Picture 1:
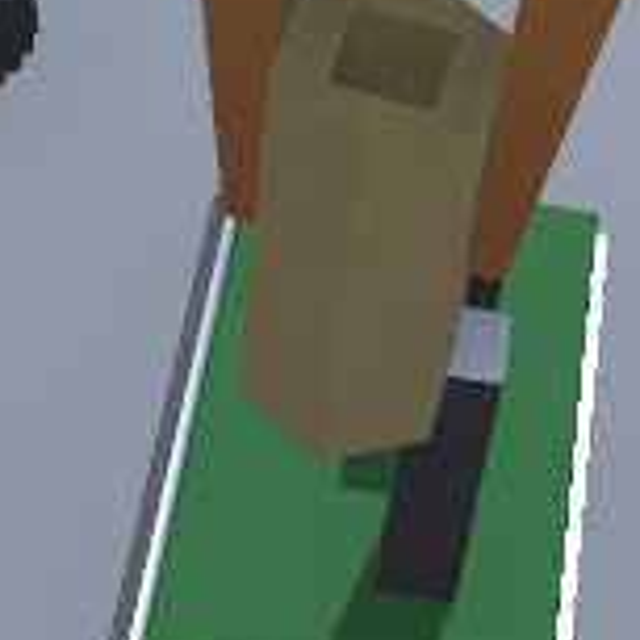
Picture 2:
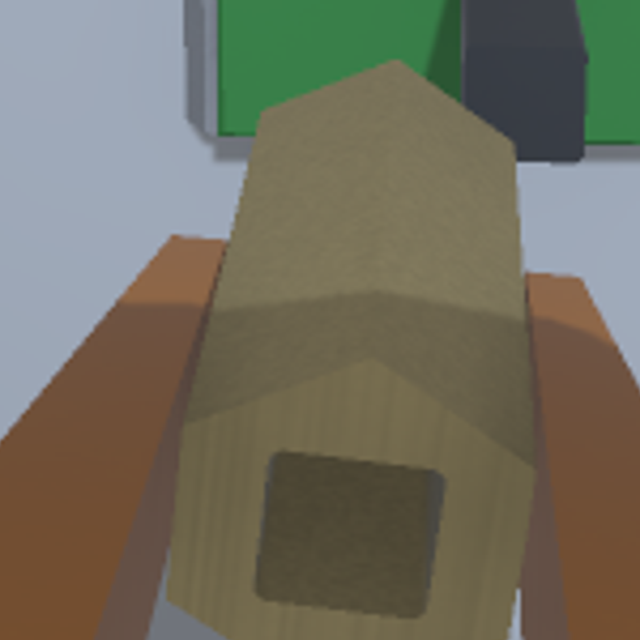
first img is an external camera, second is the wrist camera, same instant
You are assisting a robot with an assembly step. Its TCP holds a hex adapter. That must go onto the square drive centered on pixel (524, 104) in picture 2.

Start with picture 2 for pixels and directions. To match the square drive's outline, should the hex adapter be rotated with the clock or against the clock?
against
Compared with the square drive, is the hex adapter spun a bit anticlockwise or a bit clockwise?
clockwise
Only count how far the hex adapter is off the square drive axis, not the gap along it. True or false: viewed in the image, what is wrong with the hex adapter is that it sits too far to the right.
False
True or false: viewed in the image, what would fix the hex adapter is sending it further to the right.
True
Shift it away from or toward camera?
Toward
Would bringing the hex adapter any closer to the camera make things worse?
No
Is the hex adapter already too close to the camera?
No
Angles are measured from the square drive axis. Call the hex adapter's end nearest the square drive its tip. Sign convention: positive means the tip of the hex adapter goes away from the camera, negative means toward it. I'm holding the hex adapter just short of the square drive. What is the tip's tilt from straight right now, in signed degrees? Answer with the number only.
-3.1
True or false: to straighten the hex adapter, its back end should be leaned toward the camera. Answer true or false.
true
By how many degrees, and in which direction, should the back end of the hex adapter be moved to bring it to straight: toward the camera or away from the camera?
3.1°, toward the camera
